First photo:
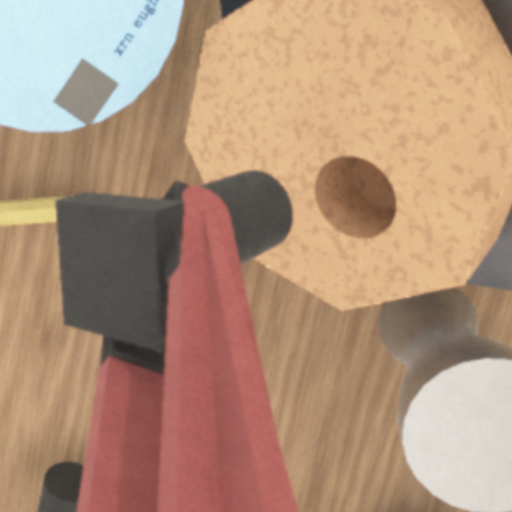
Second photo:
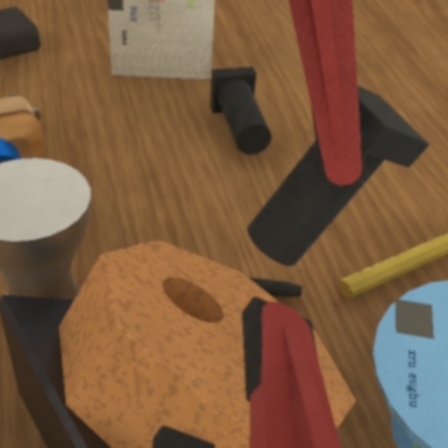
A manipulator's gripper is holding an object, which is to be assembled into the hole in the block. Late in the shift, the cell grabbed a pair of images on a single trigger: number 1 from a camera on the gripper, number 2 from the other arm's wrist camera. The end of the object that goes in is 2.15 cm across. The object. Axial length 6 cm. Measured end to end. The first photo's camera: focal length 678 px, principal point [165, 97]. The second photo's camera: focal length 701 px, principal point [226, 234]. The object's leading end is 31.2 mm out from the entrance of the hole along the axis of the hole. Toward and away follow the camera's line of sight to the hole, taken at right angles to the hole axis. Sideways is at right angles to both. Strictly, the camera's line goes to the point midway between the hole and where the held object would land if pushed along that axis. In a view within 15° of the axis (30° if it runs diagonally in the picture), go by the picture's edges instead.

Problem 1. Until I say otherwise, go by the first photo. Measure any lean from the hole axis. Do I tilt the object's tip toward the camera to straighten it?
Yes.
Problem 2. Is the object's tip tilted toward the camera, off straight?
No.
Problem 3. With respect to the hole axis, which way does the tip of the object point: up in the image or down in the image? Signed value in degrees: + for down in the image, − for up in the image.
5
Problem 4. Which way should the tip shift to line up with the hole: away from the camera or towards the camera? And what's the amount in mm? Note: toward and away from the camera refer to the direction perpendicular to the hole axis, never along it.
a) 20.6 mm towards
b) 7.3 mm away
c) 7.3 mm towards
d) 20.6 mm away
c
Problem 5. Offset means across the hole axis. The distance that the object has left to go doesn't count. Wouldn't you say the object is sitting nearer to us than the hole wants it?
No
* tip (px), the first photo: [256, 209]
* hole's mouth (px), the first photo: [353, 197]
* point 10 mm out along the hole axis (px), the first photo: [338, 209]
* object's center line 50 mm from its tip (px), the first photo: [135, 259]
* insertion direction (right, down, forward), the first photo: [0.63, -0.21, 0.75]
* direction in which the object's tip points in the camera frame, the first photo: [0.61, -0.08, 0.79]
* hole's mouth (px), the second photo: [193, 299]
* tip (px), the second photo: [272, 244]
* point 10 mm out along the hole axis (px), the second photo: [207, 277]
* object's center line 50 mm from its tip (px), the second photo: [363, 133]
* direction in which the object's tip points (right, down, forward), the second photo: [-0.55, 0.71, 0.43]
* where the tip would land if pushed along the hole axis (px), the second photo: [226, 311]
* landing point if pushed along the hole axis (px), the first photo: [311, 175]
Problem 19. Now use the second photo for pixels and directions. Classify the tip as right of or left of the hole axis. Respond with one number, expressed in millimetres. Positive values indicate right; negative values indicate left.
12.4
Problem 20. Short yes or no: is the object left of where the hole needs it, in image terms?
No
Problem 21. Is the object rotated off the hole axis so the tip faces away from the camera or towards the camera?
away
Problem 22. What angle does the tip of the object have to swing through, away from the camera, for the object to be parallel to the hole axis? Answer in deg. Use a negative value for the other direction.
-6
